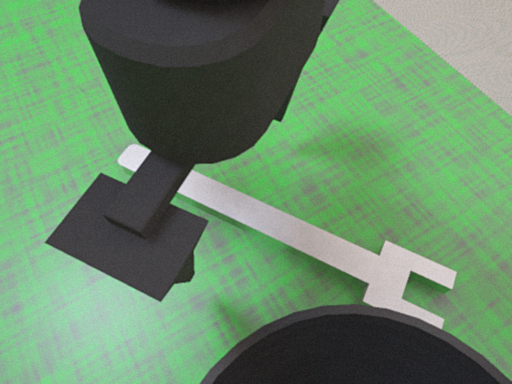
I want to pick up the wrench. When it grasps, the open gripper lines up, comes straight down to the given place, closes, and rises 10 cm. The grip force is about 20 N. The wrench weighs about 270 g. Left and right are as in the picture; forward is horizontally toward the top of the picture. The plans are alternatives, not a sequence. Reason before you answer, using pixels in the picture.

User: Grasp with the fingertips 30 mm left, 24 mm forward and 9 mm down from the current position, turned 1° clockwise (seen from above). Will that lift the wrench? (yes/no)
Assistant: Open fingertips: (136, 232) and (227, 101)
Their height above the table: 18 mm
Way in: clear.
Between the pads: nothing. They close 8 mm short of it.
Answer: no

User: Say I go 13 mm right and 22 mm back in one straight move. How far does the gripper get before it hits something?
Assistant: Path of the gripper's tip: (238, 188) to (263, 227)
Height above the table: 27 mm to 27 mm
Nothing is in the way.
Answer: All the way

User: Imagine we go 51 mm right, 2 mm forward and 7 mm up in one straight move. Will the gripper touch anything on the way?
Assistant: Path of the gripper's tip: (238, 188) to (339, 177)
Height above the table: 27 mm to 34 mm
Nothing is in the way.
Answer: No.
